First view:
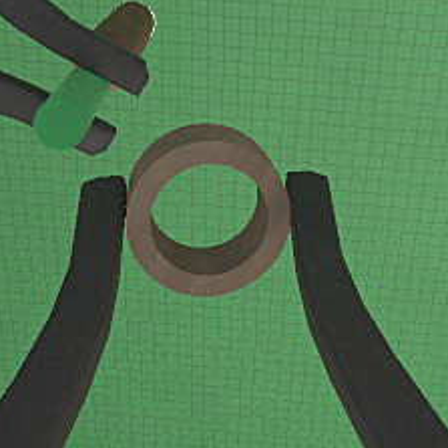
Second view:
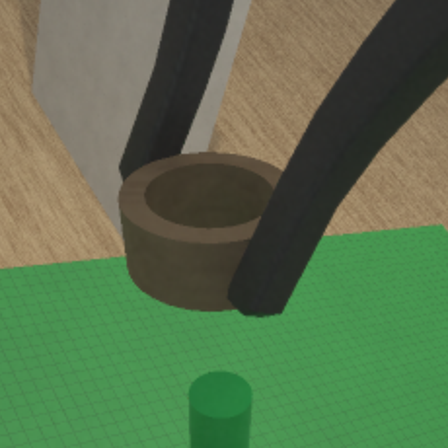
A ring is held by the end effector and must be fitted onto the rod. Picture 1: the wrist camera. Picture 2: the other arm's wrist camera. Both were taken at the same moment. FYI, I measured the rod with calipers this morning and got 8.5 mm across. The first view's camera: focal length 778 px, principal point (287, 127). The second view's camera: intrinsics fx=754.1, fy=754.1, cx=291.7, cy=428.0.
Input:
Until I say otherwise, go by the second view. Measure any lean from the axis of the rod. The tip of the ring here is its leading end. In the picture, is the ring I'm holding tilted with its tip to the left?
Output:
No
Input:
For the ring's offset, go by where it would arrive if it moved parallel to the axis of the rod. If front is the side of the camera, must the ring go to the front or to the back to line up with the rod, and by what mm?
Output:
To the front, 26.4 mm.
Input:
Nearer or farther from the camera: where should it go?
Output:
nearer
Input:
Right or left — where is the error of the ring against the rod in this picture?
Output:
Left
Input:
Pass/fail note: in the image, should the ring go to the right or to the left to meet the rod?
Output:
To the right
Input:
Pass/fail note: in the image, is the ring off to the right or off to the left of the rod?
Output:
Off to the left
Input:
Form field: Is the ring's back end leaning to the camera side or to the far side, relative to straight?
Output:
The back end leans 4° to the far side.
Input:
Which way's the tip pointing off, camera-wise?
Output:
Toward the camera.
